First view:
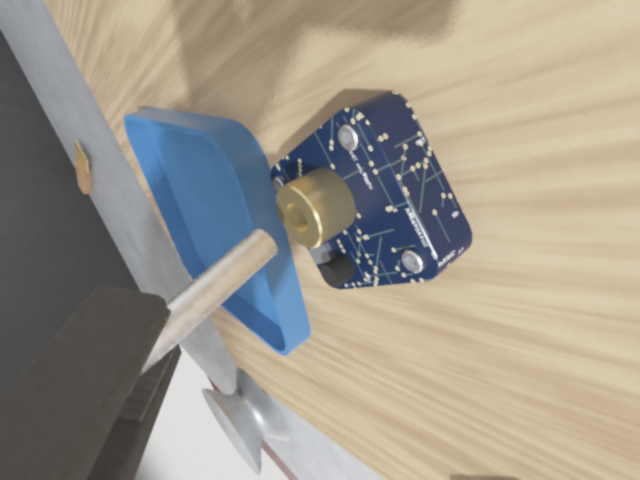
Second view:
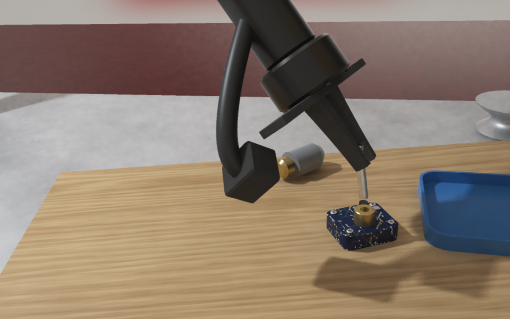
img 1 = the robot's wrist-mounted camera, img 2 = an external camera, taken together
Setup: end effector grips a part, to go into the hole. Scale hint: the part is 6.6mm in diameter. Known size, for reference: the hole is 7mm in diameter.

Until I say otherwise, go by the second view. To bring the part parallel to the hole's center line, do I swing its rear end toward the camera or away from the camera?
Toward
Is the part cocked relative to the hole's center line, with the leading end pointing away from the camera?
No
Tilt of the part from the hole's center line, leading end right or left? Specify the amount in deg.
Right, 8.3°
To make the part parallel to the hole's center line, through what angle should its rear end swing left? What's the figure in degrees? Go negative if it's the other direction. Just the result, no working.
-8.3
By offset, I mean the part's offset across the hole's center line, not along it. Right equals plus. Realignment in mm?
1.3 mm
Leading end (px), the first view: [265, 242]
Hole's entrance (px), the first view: [296, 218]
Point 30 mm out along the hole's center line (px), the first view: [171, 289]
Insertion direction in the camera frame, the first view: [0.73, -0.46, 0.51]
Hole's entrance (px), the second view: [364, 209]
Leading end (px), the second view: [363, 197]
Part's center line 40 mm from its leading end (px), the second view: [358, 146]
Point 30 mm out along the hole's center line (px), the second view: [367, 173]
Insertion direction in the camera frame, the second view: [0.04, 0.90, 0.44]
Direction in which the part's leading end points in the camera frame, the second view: [0.16, 0.94, 0.30]
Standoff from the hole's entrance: 9.7 mm
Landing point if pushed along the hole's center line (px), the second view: [363, 208]
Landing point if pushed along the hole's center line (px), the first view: [300, 221]
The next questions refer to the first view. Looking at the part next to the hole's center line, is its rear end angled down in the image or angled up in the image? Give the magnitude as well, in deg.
Down, 9.8°
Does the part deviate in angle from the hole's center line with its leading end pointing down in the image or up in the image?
Up
